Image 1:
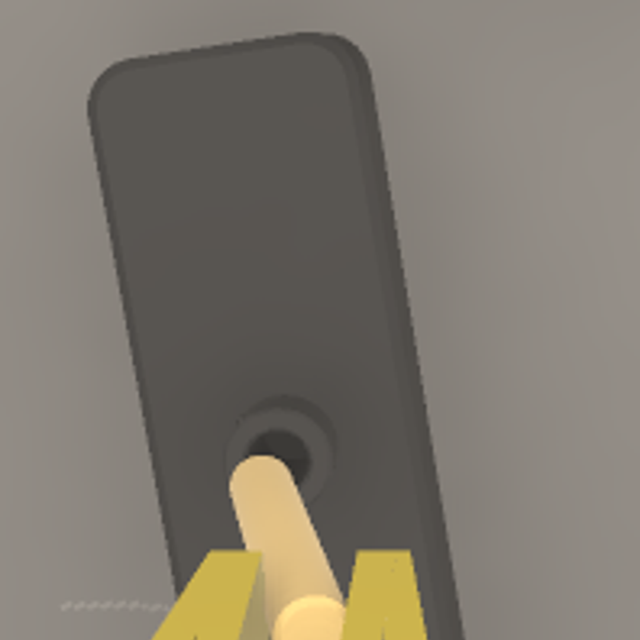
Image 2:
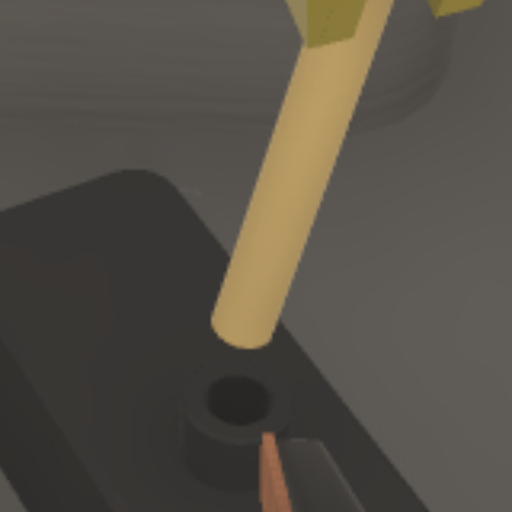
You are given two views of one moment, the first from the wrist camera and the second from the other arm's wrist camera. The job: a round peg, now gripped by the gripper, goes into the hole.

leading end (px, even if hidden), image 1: (260,484)
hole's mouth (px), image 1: (277,462)
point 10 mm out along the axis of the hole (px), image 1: (266,483)
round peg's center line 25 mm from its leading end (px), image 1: (282,547)
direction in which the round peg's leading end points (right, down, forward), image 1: [-0.24, -0.13, 0.96]
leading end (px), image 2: (240,329)
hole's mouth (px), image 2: (238,397)
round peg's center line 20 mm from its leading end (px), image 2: (293,177)
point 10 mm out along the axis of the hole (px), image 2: (245,331)
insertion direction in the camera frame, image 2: [-0.01, 0.70, 0.71]
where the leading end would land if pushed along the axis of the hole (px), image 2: (233,399)
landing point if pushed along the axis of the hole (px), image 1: (271,463)
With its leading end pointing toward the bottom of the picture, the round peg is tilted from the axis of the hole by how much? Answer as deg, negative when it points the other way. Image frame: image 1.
-0.6
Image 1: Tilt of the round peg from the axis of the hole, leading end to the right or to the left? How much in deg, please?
left, 10.7°
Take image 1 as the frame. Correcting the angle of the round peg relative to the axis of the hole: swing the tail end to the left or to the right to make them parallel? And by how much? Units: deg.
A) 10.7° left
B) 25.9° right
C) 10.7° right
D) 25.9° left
A
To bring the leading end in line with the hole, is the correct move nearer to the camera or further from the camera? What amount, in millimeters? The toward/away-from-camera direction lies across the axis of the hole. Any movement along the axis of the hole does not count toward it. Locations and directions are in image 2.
further, 0.3 mm
